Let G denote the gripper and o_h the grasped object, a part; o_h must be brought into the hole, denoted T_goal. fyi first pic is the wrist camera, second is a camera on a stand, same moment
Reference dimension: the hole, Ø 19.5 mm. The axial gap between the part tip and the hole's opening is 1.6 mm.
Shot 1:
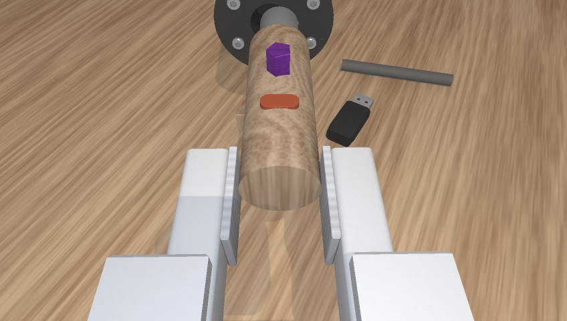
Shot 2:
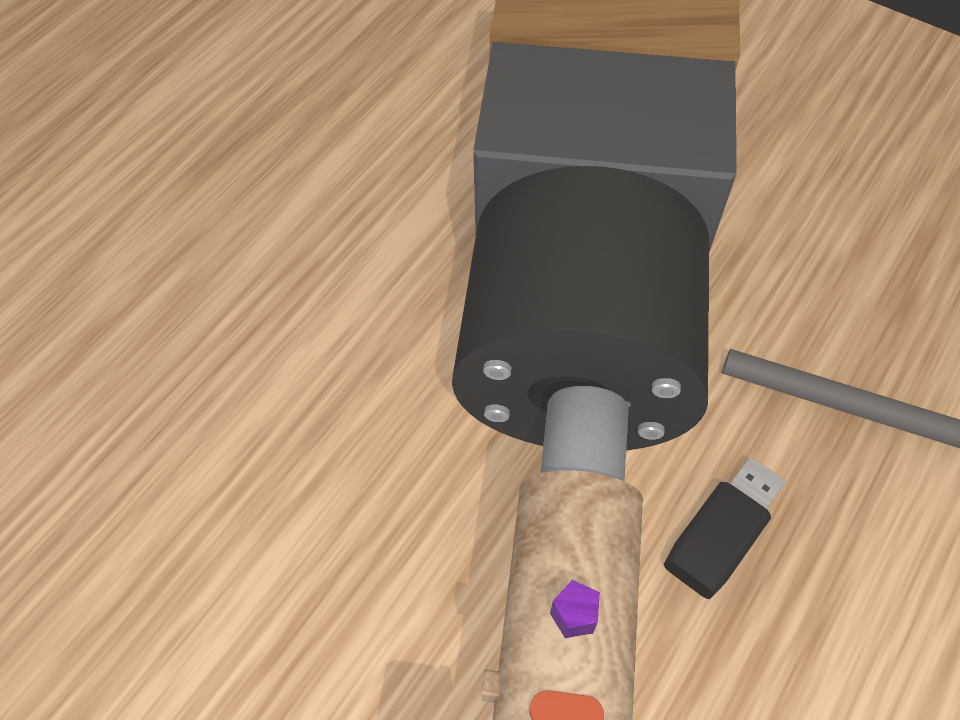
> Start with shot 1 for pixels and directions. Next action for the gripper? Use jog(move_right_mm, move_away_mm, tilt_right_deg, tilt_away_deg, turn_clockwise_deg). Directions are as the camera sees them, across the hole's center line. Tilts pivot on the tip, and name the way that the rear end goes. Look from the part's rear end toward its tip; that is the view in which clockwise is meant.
jog(-4.0, 0.8, 0, 0, 0)
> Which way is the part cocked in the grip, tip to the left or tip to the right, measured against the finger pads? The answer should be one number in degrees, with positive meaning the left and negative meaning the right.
0
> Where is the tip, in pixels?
[279, 23]
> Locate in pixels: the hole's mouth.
[270, 23]
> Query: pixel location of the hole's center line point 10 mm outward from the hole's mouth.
[270, 35]
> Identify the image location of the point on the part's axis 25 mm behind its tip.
[279, 55]
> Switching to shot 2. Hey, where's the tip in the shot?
[588, 404]
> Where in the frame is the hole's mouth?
[570, 397]
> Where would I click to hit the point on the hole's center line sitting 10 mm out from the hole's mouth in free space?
[567, 437]
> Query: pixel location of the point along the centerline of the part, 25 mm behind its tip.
[579, 509]
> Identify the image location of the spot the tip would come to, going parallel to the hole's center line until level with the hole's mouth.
[588, 397]
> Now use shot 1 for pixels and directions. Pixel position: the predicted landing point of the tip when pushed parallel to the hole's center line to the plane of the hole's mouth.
[279, 21]
